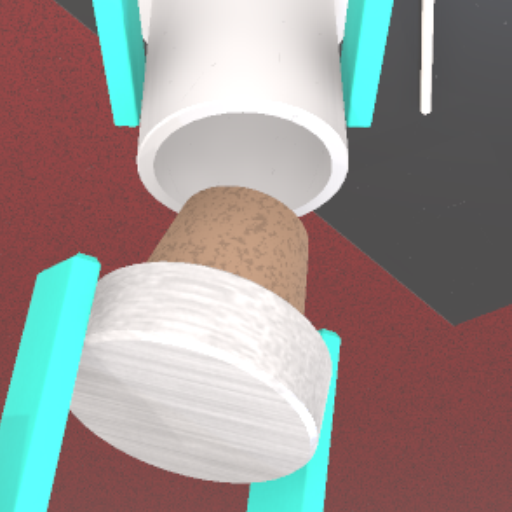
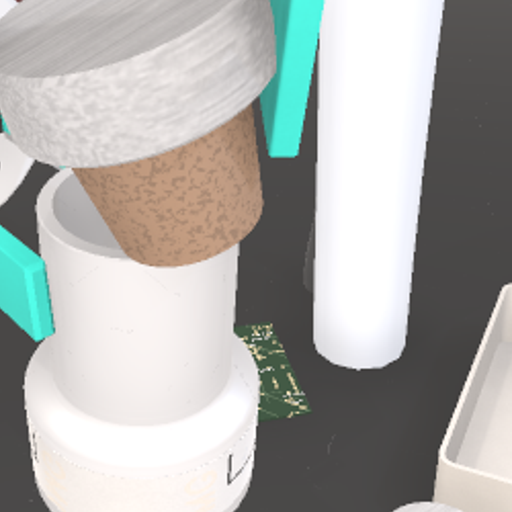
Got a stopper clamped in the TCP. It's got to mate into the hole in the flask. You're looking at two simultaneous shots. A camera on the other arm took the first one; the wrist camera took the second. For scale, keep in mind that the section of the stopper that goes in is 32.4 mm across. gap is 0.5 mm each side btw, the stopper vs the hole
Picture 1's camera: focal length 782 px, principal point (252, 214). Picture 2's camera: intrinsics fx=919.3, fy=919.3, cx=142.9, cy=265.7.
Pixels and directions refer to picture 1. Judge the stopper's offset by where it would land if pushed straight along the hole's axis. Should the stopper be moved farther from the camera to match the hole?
No
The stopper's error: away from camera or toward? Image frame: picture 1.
Away from the camera.
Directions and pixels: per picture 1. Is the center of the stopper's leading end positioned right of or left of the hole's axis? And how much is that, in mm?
0 mm
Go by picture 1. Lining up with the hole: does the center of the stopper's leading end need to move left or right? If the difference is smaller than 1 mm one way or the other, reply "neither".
neither
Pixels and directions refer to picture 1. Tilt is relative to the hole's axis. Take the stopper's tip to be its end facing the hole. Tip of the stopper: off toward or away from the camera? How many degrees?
Away, 10°
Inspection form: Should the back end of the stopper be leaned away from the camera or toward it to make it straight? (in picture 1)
The back end should be leaned 10° away from the camera.
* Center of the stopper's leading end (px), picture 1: (243, 234)
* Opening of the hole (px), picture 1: (242, 171)
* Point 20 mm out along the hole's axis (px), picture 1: (242, 264)
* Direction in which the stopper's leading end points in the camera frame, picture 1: [0.24, -0.71, 0.66]
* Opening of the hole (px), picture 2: (138, 199)
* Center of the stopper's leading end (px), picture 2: (189, 218)
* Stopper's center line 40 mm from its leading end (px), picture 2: (118, 14)
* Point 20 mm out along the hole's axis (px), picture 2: (136, 105)
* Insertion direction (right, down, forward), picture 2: [0.01, 0.80, 0.60]
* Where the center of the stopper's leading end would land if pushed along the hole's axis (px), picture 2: (189, 237)
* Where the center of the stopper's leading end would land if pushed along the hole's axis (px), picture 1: (243, 217)
